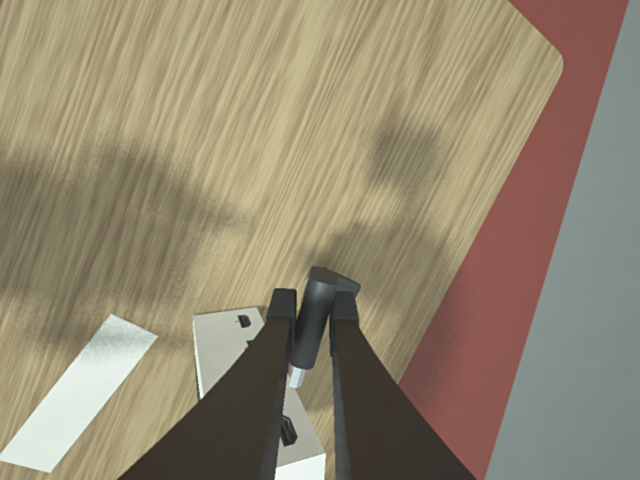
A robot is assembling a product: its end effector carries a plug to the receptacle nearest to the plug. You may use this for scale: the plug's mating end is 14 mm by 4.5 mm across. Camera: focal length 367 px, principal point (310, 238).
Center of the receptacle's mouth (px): (286, 429)
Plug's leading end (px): (295, 376)
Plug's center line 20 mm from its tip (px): (308, 330)
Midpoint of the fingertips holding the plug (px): (313, 307)
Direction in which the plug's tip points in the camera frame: [-0.24, 0.94, 0.23]
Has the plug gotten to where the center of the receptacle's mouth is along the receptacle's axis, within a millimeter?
No
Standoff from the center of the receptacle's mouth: 29.9 mm
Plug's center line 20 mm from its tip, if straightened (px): (297, 331)
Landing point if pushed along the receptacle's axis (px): (293, 438)
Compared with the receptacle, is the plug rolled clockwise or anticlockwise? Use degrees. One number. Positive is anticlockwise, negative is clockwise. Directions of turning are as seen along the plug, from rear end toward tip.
-22
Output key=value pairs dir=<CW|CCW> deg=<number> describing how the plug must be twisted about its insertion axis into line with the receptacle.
dir=CCW deg=22
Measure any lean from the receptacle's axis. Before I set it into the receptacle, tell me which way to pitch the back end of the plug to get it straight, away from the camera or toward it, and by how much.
Toward the camera by 3°
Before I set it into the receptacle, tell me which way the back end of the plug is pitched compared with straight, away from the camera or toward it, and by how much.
Away from the camera by 3°
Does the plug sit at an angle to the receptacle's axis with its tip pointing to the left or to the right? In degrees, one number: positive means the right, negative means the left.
-12
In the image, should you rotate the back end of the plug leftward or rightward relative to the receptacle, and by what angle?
Leftward, 12°
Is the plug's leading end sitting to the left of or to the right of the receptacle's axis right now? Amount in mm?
3.3 mm right
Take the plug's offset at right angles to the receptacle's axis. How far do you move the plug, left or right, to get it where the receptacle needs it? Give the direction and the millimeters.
3.3 mm left
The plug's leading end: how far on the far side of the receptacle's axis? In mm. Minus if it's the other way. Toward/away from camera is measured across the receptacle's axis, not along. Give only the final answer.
-4.7
